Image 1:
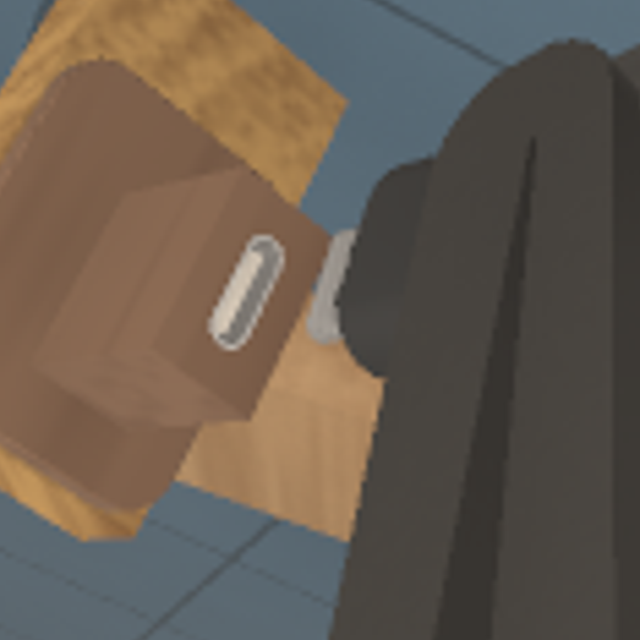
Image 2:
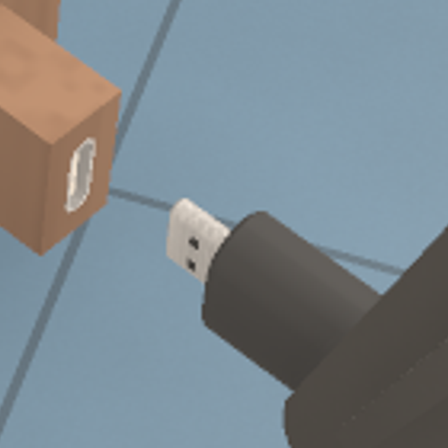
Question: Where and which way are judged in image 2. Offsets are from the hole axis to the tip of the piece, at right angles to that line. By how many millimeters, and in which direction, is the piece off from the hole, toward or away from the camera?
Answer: 0.8 mm toward the camera

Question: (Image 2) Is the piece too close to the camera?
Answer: Yes.

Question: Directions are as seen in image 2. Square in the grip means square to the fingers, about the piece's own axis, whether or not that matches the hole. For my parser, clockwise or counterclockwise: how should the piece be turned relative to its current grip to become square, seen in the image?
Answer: clockwise

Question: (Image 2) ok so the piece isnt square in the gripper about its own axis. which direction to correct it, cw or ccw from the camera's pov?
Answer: cw

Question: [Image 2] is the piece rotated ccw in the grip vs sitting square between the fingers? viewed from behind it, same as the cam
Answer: yes

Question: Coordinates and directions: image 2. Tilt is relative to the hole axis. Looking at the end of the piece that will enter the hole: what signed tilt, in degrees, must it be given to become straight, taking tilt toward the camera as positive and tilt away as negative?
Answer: -3°

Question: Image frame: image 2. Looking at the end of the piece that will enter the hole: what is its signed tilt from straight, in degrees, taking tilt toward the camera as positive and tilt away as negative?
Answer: 3°

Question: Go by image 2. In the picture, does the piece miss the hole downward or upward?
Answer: It misses upward in the picture.

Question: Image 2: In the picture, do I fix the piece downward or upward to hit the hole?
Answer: Fix it downward in the picture.

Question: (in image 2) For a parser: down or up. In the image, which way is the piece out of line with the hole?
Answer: up

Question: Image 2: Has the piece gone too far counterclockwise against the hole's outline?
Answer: Yes

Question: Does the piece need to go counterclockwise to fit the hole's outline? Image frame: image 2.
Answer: No
